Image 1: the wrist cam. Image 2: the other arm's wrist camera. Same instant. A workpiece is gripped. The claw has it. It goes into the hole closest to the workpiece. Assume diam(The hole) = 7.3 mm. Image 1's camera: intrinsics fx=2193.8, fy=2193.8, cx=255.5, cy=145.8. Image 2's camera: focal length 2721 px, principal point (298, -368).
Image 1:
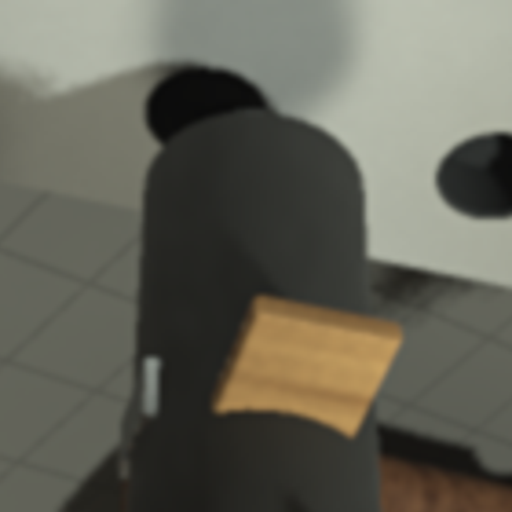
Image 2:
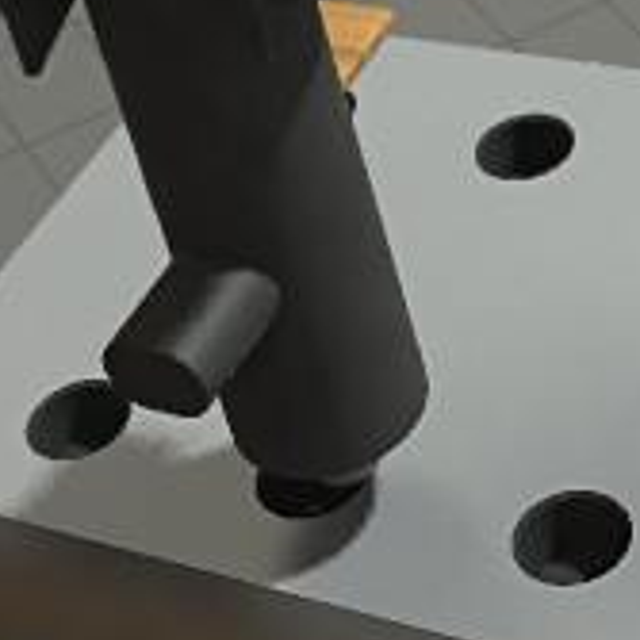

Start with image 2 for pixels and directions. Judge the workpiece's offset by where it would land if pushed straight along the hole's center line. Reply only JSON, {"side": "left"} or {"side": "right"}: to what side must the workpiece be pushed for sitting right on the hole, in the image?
{"side": "left"}

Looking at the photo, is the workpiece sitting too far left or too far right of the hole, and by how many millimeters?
Too far right, 2.6 mm

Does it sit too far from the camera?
No.

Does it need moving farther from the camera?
Yes.

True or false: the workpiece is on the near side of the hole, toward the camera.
True
